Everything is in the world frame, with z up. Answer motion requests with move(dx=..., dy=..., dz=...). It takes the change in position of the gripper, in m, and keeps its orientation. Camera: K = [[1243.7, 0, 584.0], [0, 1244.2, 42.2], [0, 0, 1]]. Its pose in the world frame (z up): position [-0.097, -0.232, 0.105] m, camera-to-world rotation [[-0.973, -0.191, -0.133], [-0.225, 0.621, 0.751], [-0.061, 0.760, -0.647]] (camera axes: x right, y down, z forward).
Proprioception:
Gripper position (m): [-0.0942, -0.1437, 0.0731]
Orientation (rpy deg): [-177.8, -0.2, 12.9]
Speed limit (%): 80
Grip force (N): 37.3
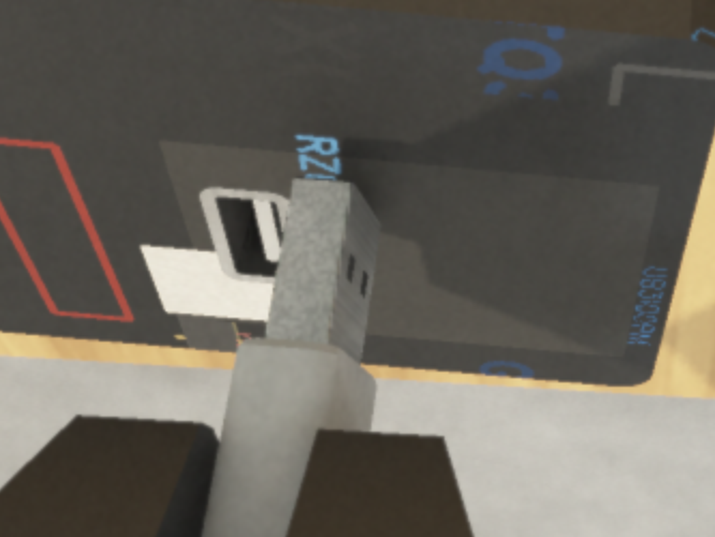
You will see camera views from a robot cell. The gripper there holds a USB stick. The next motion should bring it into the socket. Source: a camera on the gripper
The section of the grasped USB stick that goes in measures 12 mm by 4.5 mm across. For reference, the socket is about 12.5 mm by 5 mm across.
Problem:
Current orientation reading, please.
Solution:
[-177.8, -0.2, 12.9]
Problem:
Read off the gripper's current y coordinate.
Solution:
-0.1437 m
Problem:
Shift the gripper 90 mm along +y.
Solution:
move(dx=0.0000, dy=0.0900, dz=0.0000)
